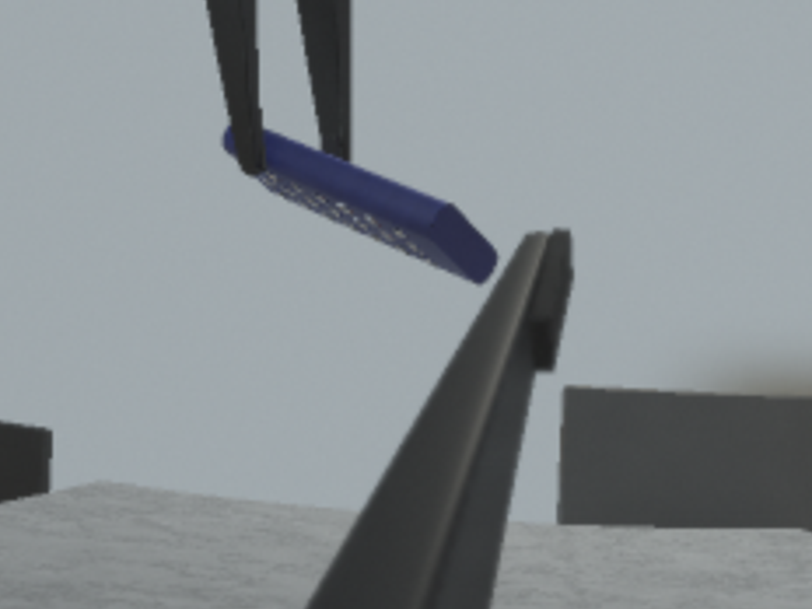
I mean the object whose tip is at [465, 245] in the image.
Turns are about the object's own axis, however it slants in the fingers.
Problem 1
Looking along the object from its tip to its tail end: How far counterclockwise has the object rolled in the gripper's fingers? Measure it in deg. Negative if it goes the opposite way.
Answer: -20

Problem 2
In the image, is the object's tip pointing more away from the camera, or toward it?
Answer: Toward

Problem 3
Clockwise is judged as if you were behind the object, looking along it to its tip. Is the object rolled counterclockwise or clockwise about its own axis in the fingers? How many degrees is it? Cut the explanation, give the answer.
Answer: 20° counterclockwise
